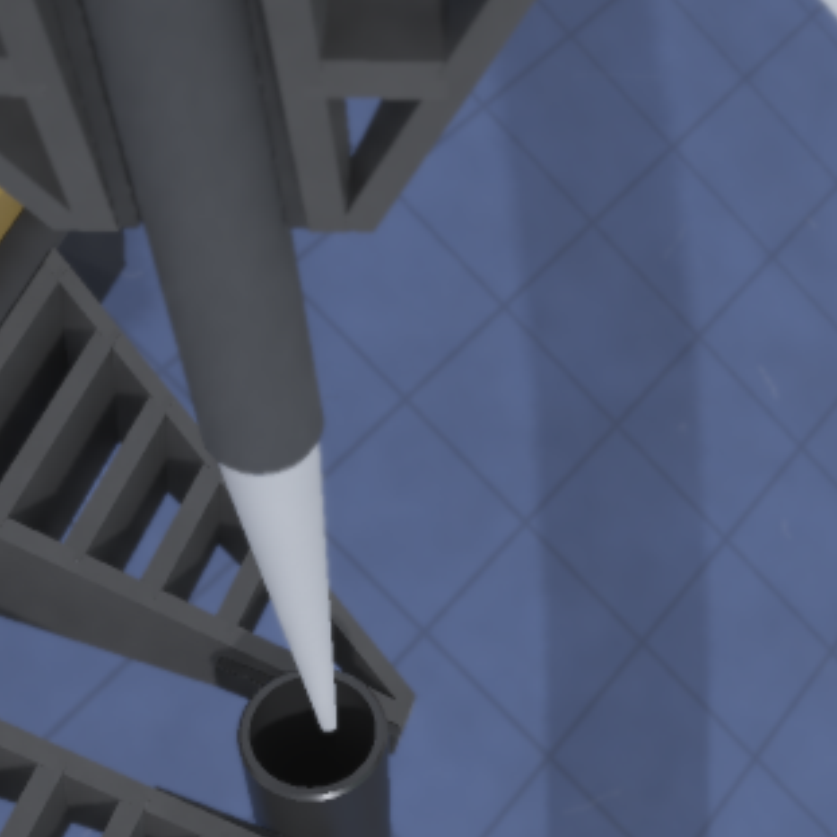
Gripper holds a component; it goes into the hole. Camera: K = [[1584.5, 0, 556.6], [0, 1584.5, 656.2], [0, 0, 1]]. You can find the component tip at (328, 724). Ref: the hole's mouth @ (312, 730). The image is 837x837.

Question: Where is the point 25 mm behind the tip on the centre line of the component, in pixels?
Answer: (296, 578)
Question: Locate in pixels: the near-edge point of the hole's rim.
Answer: (318, 787)
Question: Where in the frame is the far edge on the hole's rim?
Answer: (306, 676)
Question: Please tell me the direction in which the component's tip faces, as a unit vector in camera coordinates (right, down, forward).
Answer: [-0.01, 0.54, 0.84]
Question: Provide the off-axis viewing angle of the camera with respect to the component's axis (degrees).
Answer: 31
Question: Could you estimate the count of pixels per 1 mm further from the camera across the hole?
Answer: 9.0
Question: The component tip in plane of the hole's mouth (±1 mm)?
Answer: Yes
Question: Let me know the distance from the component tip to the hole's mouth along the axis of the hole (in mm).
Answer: 0.5
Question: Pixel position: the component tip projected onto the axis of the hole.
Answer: (312, 728)
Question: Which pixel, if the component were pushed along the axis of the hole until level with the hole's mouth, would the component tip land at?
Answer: (328, 726)
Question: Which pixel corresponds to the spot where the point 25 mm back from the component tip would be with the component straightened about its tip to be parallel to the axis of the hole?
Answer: (315, 592)
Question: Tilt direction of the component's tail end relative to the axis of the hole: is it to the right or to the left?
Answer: Left
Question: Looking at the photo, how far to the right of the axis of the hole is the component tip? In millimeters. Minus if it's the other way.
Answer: 1.6
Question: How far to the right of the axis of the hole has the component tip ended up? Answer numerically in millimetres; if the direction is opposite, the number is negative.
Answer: 1.6
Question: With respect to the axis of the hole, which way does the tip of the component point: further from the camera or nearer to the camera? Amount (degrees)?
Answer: 4° nearer
